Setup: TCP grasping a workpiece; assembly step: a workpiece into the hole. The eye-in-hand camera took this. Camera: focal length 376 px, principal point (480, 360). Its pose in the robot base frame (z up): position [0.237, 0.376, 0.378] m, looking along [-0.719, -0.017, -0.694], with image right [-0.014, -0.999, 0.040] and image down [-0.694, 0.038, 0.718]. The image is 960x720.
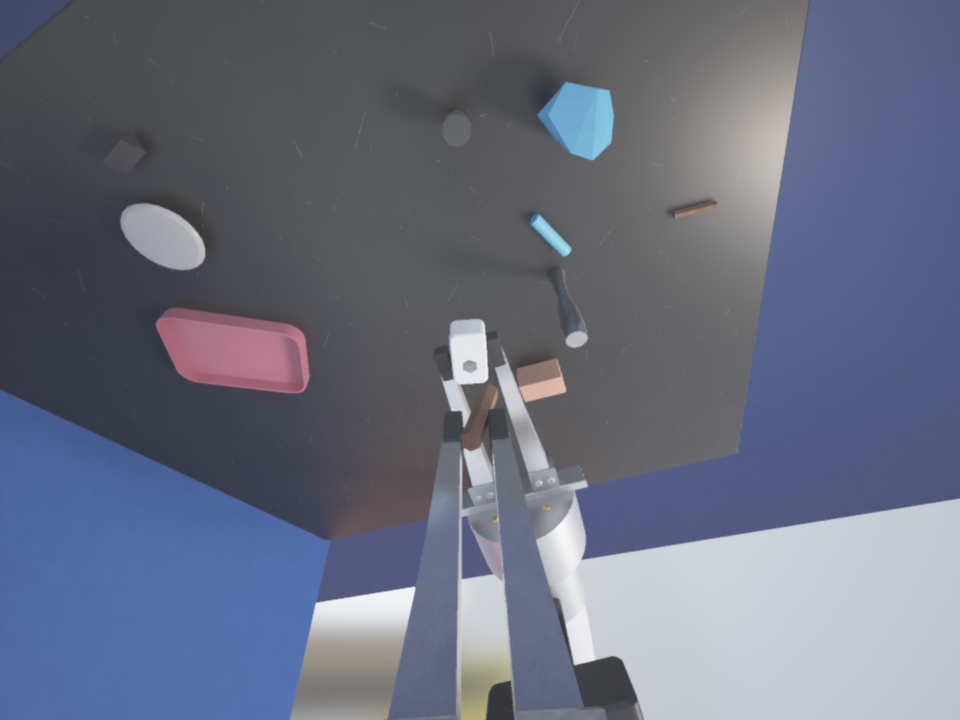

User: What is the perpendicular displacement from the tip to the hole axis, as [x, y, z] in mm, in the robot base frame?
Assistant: [-0.7, 9.3, 0.2]

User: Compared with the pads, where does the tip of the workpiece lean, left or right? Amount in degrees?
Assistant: 13° right

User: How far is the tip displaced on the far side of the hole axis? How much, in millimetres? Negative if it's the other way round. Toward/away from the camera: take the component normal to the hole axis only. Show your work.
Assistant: Tip at (489, 391), hole at (469, 366)
Gap along the axis ≈ 22.9 mm
Pushed straight in, it lands at (487, 365)
Its miss has a component of 0.8 px closer to the camera
Scale that way ≈ 1.61 px/mm
Offset = 0.8 / 1.61 = 0.5 mm
=> -0.5

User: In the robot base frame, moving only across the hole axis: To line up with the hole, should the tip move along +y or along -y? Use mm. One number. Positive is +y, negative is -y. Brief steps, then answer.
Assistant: Move right ≈ -9.3 mm, along [0.02, -1.00, -0.01]
Move farther from the camera ≈ 0.5 mm, along [-0.97, -0.02, 0.23]
y: -9.3 × -1.0 + 0.5 × -0.02 = 9.3 mm
=> +9.3

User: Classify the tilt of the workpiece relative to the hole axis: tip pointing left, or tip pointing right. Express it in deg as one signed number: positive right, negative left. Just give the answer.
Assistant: +13

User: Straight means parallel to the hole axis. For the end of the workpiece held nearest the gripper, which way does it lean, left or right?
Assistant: left

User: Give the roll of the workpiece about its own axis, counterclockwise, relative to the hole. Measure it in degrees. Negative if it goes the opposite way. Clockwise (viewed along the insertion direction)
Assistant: -1

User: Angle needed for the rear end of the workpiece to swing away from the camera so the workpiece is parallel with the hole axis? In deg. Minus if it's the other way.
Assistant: +11

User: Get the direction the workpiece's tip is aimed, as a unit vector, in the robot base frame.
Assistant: [-0.39, -0.23, -0.89]
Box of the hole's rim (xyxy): [461, 360, 476, 373]
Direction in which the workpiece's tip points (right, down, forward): [0.20, -0.37, 0.91]
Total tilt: 17°
